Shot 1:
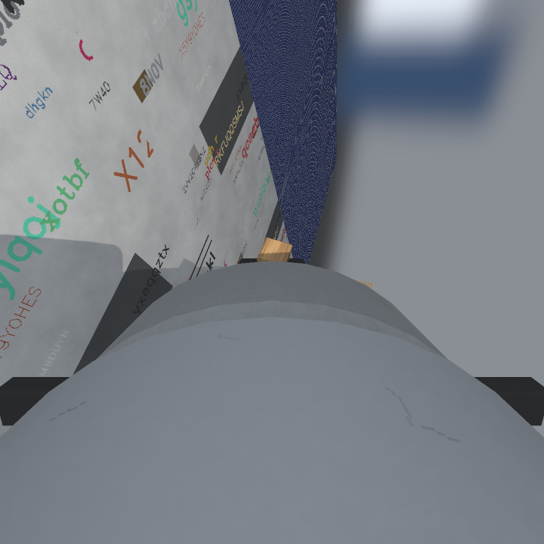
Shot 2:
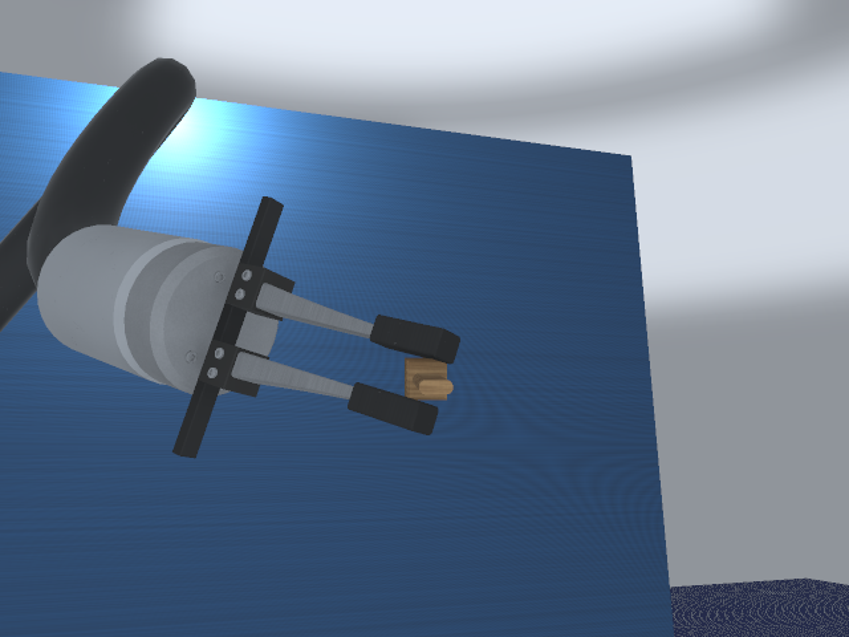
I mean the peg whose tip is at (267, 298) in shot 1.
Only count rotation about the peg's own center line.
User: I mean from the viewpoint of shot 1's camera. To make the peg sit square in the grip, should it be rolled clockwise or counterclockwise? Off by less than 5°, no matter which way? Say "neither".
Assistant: Counterclockwise

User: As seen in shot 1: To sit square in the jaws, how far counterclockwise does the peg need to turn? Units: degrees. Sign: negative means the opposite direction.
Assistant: 17.9

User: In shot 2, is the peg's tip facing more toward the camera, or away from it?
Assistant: Toward

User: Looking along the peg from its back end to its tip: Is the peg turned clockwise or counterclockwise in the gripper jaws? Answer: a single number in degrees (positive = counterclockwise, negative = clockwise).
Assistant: -17.9
